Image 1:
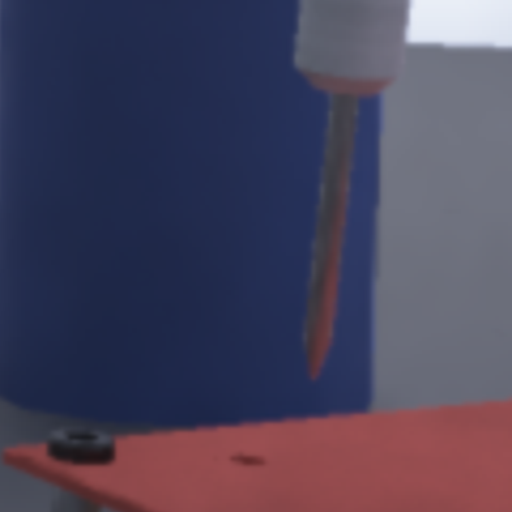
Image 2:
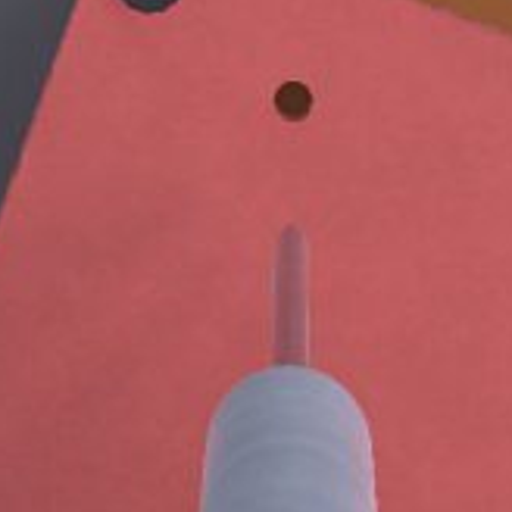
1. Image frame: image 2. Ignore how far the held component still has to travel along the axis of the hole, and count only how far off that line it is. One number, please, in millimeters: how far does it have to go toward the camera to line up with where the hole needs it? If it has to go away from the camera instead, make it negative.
+7 mm

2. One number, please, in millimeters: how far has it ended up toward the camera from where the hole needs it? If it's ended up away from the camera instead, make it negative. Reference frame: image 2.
-7 mm

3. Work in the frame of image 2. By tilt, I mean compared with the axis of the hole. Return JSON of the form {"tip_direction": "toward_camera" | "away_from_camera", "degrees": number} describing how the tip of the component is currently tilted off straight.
{"tip_direction": "toward_camera", "degrees": 2}

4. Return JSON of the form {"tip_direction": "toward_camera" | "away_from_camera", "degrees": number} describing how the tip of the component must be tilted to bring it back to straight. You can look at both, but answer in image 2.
{"tip_direction": "away_from_camera", "degrees": 2}

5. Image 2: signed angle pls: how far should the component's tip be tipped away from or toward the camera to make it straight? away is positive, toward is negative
+2°

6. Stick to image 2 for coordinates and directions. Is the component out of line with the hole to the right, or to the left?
left

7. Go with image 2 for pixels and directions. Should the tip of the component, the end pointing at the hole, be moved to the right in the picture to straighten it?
No

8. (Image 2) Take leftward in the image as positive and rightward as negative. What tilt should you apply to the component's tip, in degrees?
2°
